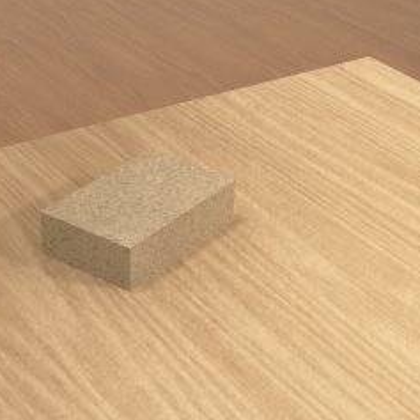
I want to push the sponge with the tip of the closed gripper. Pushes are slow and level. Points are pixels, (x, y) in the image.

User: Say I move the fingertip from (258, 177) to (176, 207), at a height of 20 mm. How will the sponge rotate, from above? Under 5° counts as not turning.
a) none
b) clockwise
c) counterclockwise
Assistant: b
